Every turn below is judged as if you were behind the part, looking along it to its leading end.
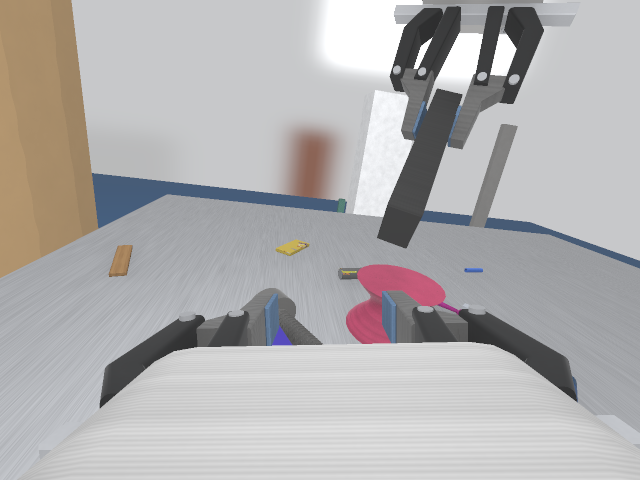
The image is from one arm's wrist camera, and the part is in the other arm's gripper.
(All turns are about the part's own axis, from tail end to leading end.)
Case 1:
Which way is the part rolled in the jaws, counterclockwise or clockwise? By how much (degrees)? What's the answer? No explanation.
Counterclockwise, 10°
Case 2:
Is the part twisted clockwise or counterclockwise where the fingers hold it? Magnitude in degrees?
Counterclockwise, 10°
